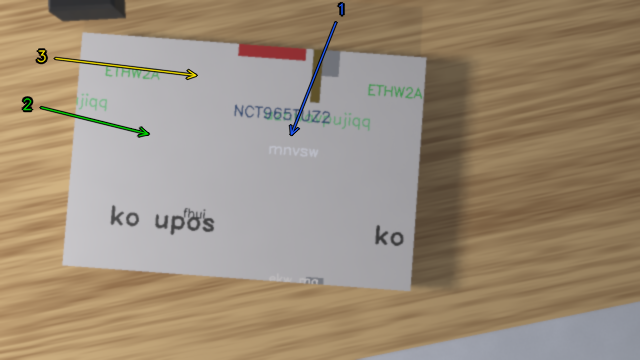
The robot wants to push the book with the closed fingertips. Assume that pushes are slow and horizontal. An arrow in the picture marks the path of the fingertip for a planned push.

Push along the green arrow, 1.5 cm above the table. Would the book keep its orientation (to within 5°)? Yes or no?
Yes
